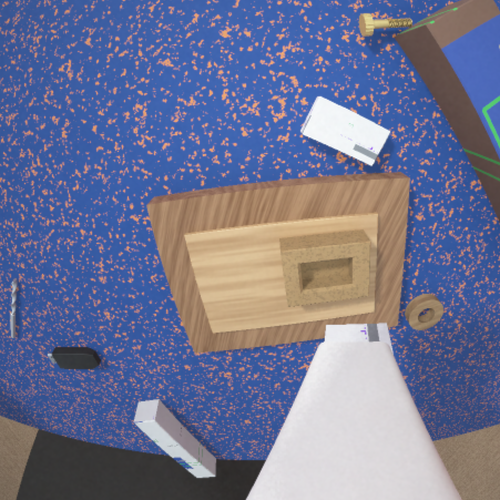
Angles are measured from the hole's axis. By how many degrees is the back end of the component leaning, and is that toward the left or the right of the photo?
10°, toward the left.
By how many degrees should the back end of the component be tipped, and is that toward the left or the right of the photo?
10°, toward the right.
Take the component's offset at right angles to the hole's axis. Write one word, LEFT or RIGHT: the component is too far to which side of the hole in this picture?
RIGHT
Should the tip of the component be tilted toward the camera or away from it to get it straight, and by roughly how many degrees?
Toward the camera, 13°
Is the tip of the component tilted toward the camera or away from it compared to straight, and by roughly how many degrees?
Away from the camera, 13°
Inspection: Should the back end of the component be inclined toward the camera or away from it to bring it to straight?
The back end should be inclined 13° away from the camera.
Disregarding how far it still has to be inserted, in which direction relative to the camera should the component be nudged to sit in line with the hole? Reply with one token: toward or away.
away
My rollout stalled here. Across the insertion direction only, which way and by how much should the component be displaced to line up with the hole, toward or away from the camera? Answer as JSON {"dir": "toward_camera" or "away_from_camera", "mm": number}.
{"dir": "away_from_camera", "mm": 8}
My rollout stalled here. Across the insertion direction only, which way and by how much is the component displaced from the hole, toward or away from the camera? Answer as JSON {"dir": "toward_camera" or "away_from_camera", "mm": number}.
{"dir": "toward_camera", "mm": 8}
